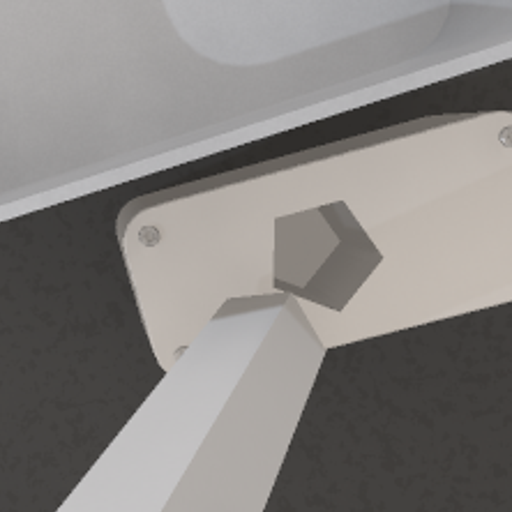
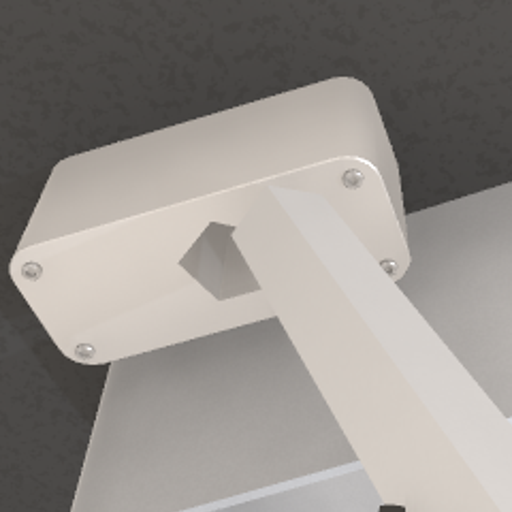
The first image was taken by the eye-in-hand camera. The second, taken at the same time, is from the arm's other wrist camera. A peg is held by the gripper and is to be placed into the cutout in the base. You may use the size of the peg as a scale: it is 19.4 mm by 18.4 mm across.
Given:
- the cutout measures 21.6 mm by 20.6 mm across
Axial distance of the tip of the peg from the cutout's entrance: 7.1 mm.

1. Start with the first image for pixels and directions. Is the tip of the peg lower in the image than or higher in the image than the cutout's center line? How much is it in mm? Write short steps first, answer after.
Tip at (269, 336), cutout at (322, 255)
Gap along the axis ≈ 7.1 mm
Pushed straight in, it lands at (262, 329)
Its miss has a component of 75.0 px toward the bottom of the picture
Scale that way ≈ 5.19 px/mm
Offset = 75.0 / 5.19 = 14.5 mm
Final answer: 14.5 mm lower
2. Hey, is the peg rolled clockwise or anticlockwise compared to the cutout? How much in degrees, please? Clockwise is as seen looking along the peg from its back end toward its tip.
4 degrees clockwise
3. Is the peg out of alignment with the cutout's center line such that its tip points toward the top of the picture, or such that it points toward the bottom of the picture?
Up
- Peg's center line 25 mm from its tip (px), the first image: (243, 381)
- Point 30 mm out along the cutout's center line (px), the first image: (368, 276)
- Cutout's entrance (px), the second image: (231, 262)
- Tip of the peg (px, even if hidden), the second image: (279, 224)
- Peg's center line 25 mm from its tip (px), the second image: (323, 288)
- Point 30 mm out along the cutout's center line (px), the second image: (218, 366)
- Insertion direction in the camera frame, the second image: [-0.06, -0.51, 0.86]
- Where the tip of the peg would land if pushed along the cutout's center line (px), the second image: (281, 203)
